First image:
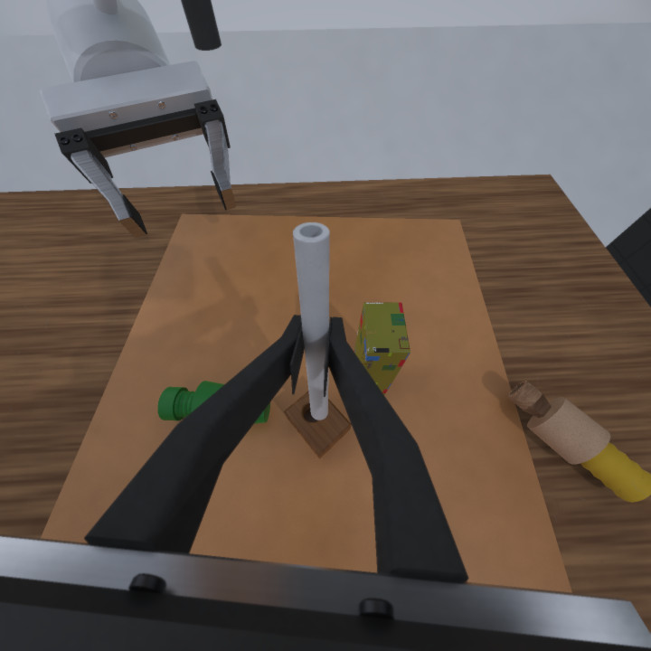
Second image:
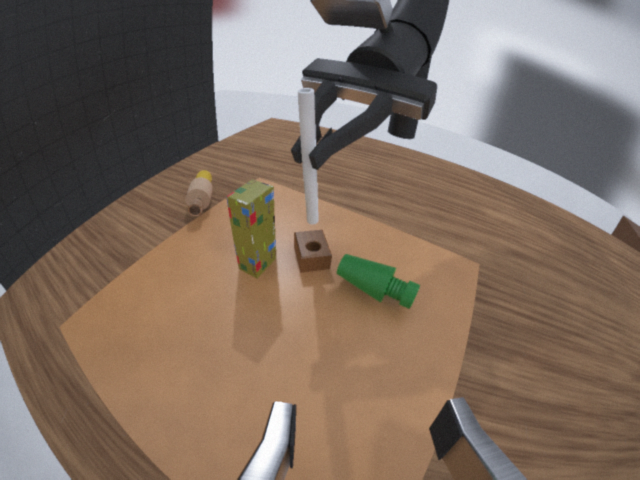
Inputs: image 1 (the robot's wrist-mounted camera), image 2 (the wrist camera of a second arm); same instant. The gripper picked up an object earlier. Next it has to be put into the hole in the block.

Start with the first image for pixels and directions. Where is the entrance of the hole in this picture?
[312, 411]

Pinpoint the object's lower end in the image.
[319, 411]

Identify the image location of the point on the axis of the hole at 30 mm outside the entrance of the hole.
[310, 399]

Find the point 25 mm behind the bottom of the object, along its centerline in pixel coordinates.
[318, 391]

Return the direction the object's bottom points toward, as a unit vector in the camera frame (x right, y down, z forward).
[0.00, 0.66, 0.75]

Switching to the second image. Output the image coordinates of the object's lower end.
[312, 220]

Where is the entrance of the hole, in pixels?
[313, 245]

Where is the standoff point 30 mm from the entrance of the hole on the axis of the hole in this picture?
[315, 219]

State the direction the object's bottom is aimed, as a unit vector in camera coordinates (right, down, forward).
[0.02, 0.63, 0.77]

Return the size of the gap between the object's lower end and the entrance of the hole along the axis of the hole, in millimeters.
23.7

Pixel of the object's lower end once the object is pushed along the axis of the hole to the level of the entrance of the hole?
[311, 240]

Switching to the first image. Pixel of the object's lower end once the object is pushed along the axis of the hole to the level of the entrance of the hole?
[320, 420]

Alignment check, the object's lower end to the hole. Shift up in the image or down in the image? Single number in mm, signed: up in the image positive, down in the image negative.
5.6

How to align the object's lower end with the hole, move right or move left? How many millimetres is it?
5.3 mm left

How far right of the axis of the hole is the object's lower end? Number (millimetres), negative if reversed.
5.3

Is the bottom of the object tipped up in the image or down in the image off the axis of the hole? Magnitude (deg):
11° down
